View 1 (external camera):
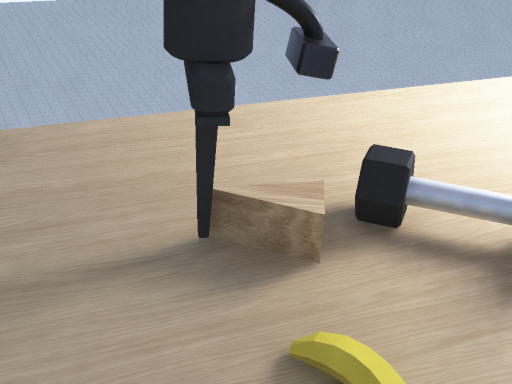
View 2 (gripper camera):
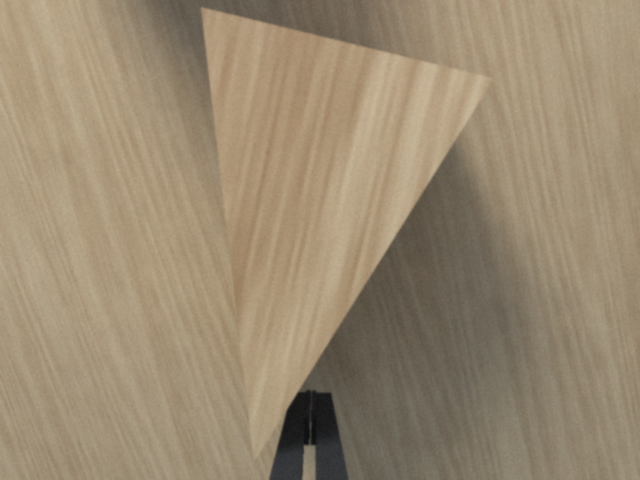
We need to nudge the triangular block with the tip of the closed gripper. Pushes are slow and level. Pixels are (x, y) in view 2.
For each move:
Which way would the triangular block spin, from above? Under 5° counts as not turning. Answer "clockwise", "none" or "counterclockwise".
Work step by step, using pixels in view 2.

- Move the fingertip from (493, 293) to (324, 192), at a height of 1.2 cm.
Center of mass: (314, 189)
The line of the push goes through the center of mass.
That leaves almost no lever to turn it.
Answer: none
